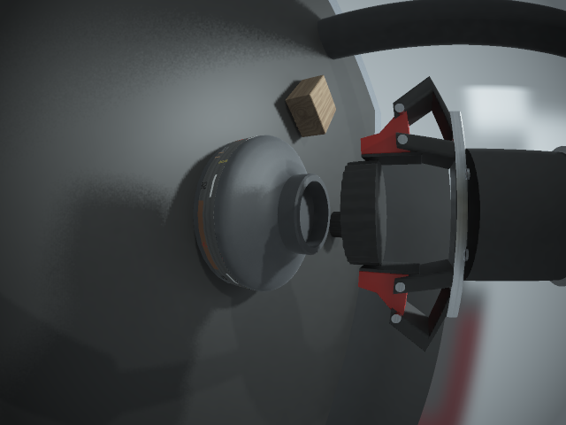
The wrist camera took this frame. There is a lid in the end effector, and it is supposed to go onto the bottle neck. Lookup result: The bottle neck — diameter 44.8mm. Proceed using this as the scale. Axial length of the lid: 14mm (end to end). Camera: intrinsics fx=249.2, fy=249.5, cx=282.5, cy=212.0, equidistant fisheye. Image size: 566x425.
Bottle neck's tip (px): [315, 214]
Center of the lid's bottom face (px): [353, 213]
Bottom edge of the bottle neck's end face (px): [314, 253]
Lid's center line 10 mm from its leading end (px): [373, 212]
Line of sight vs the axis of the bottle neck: 65 deg
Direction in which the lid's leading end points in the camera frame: [-0.87, 0.02, 0.48]
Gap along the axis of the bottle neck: 2.2 cm
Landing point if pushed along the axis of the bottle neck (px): [313, 212]
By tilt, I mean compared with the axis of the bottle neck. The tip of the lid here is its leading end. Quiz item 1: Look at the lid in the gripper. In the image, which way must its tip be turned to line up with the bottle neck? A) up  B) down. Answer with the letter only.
A
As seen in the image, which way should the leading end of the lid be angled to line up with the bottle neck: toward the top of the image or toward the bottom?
top
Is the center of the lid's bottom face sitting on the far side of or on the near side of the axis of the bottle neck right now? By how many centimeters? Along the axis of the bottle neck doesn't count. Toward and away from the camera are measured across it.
0.3 cm to the near side
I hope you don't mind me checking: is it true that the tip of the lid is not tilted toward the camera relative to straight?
No
